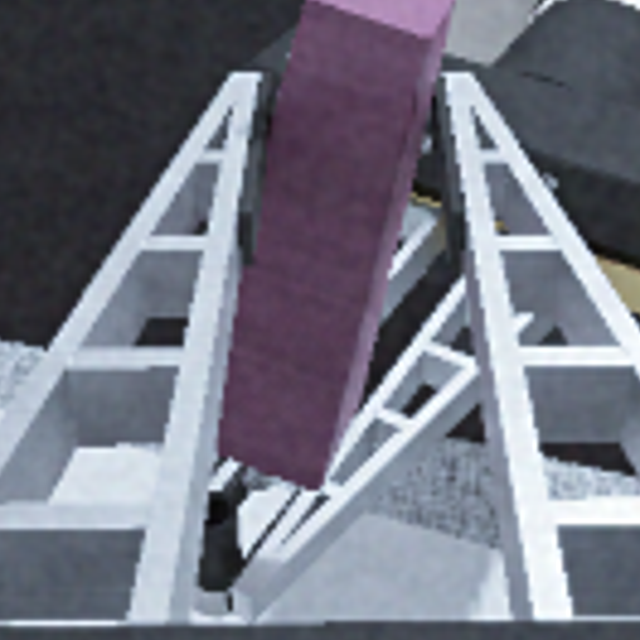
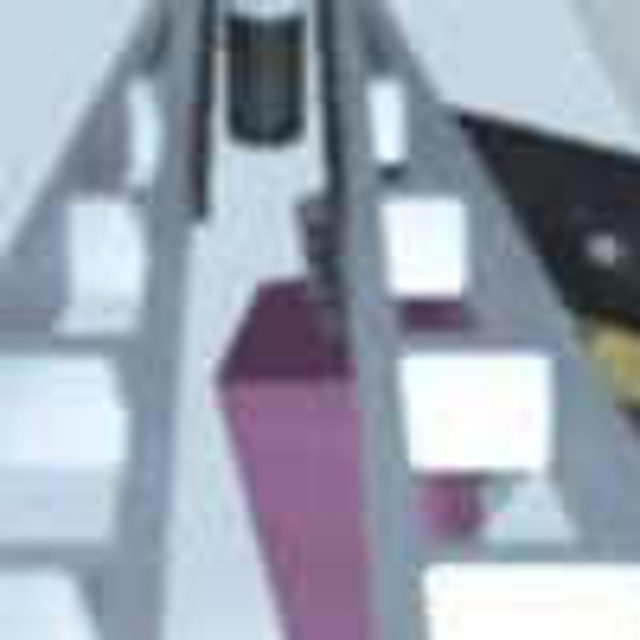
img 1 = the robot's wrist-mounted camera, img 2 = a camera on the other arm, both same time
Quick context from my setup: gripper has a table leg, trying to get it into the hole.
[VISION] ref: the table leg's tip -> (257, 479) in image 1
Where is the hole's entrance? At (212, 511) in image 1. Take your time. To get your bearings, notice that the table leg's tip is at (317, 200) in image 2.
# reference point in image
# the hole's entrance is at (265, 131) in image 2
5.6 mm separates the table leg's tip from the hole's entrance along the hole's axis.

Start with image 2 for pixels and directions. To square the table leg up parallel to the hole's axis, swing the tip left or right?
right

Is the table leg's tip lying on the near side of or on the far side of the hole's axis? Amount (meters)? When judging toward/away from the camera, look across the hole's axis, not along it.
near side, 0.0062 m

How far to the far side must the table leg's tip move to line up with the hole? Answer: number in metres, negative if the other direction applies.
+0.0062

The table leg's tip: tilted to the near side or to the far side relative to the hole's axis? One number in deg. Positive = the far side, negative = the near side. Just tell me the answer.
+7
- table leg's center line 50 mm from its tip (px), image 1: (312, 272)
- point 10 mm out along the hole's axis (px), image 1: (209, 474)
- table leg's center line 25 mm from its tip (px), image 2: (351, 389)
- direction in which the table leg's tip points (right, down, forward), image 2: [-0.17, -0.94, -0.28]
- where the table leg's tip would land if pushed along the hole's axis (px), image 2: (318, 157)
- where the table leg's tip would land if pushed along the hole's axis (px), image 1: (258, 500)
